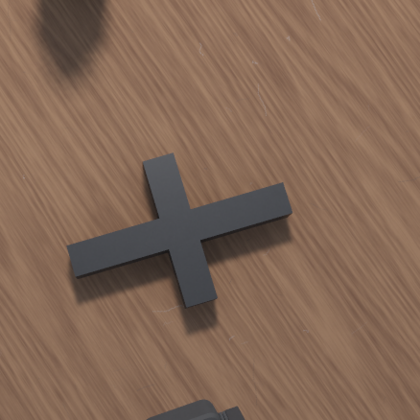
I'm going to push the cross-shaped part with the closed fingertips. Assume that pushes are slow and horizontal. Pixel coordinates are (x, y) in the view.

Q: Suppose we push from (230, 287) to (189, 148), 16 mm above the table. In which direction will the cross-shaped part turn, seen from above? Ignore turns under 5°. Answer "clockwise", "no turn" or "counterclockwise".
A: counterclockwise
